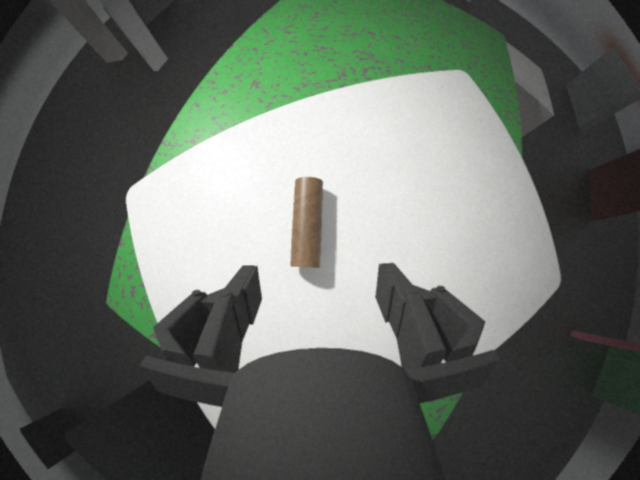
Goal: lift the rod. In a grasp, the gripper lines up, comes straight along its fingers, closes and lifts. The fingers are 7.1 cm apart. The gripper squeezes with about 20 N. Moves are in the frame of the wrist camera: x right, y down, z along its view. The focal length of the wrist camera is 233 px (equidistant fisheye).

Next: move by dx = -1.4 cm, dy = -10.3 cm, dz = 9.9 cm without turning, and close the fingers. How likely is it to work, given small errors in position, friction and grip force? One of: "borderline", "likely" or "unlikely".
unlikely

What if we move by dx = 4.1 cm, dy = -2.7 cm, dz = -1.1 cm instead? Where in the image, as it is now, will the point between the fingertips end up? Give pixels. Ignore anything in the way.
(390, 237)

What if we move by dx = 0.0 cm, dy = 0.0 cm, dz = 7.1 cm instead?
(319, 268)
